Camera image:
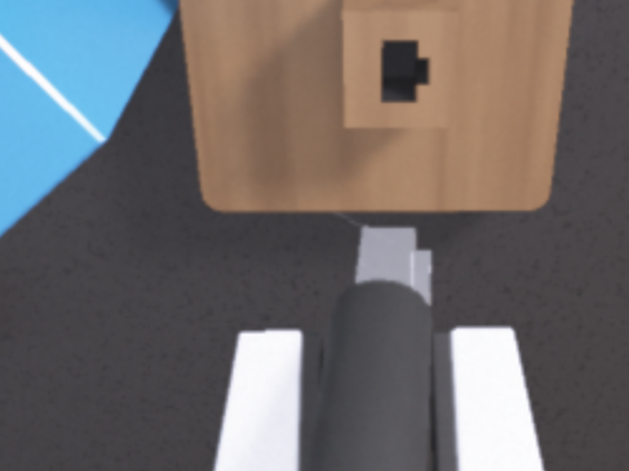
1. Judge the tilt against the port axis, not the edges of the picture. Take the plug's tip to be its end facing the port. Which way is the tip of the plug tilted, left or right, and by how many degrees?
Right, 4.6 degrees
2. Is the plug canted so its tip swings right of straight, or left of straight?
Right
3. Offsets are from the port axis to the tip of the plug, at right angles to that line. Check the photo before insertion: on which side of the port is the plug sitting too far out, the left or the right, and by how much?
The left, 3.5 mm
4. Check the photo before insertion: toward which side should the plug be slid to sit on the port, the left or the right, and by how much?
The right, 3.5 mm
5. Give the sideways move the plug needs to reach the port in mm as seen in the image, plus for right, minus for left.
+3.5 mm
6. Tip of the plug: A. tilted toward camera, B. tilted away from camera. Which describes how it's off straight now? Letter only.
A
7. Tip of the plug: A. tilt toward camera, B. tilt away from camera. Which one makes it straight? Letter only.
B
